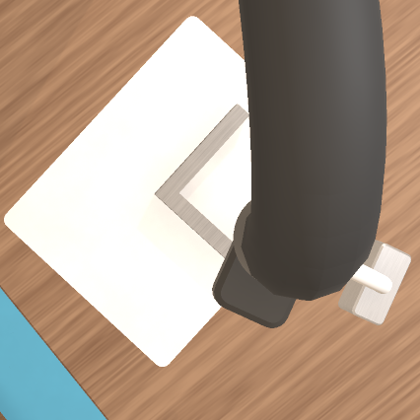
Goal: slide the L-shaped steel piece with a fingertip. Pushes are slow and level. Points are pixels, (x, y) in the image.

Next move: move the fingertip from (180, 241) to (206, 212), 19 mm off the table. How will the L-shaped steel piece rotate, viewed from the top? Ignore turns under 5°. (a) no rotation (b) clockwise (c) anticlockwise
c
